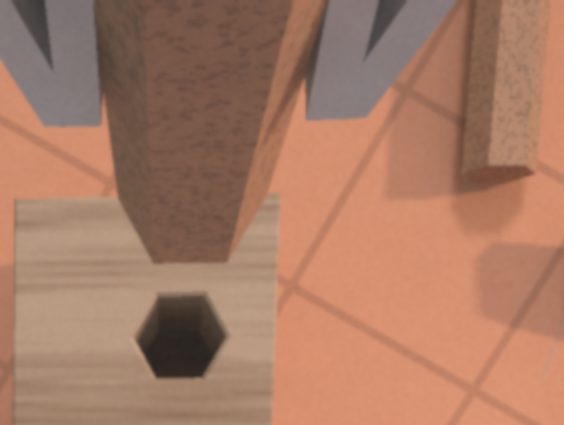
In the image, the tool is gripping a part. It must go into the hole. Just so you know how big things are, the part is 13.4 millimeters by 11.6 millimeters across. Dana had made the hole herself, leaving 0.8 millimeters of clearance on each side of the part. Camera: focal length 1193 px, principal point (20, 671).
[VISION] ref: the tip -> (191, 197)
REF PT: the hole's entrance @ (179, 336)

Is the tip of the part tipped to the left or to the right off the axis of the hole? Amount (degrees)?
0°
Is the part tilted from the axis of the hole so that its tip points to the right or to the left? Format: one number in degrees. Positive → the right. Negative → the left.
0
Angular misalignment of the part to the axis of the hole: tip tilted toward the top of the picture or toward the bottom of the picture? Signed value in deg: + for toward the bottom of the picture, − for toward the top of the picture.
0
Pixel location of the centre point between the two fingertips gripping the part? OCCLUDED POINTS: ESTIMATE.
(203, 70)
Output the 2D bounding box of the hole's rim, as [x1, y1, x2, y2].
[136, 295, 223, 377]
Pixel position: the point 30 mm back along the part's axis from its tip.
(202, 76)
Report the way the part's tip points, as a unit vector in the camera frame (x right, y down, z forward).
[0.12, -0.13, 0.99]
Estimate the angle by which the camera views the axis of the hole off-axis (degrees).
8°
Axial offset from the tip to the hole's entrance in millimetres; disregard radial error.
Can't tell exactly from nearly end-on: about 78 to 100 mm. A look from the side would help.
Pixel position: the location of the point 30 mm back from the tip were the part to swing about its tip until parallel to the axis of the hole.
(201, 79)
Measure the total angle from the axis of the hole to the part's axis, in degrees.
0°
